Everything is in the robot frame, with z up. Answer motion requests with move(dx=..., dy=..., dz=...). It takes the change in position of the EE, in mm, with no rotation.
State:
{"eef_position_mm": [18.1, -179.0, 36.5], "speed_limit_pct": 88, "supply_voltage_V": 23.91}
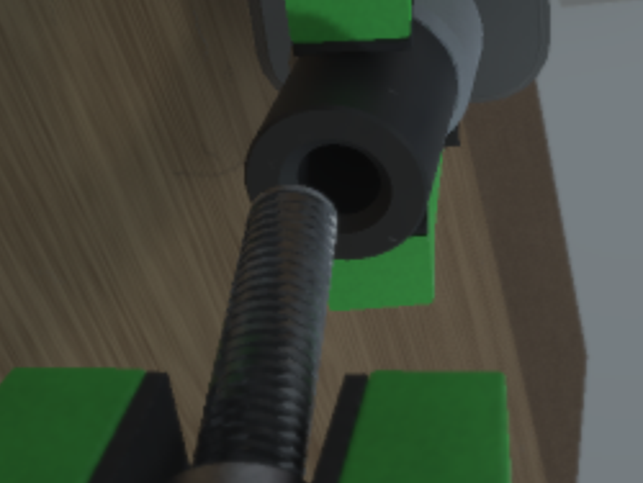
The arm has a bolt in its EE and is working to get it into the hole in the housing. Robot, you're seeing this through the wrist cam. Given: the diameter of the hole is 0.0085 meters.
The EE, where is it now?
[18.1, -179.0, 36.5]
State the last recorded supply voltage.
23.91 V
